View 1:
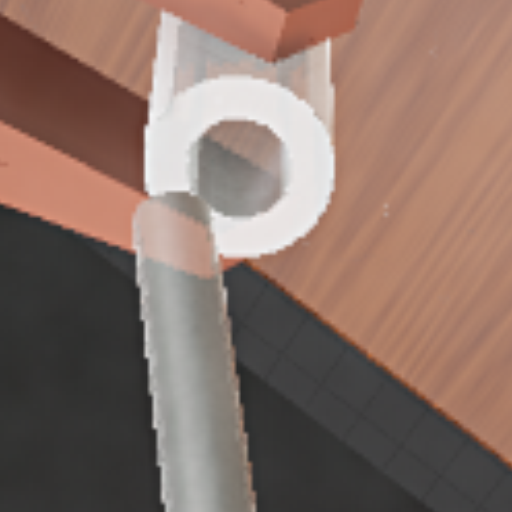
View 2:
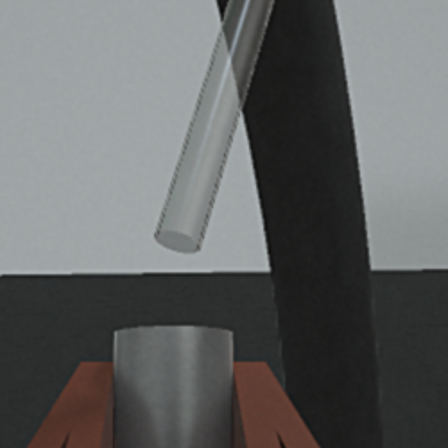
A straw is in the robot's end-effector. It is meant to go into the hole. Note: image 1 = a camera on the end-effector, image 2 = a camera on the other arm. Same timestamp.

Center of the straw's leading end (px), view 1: [173, 221]
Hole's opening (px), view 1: [239, 169]
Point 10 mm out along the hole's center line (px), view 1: [236, 226]
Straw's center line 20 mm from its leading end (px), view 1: [199, 429]
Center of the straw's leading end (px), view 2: [177, 242]
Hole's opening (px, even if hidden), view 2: [173, 333]
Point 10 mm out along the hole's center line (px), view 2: [173, 256]
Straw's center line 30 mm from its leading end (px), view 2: [235, 53]
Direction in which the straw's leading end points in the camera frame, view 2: [-0.27, 0.87, -0.41]
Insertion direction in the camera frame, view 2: [0.00, 0.98, -0.22]
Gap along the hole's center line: 10.9 mm
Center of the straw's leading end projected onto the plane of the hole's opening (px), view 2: [177, 328]
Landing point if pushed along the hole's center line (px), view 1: [178, 158]

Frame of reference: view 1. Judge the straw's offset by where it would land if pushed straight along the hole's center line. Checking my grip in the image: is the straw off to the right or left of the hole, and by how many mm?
Left, 4.8 mm

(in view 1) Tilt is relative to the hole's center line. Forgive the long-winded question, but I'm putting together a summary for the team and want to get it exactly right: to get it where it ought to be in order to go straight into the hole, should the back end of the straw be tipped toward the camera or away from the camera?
Toward

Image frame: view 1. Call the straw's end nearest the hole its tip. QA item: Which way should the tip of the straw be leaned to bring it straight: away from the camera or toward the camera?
The tip should be leaned 18.0° away from the camera.

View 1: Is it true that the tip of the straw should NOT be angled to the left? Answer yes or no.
yes
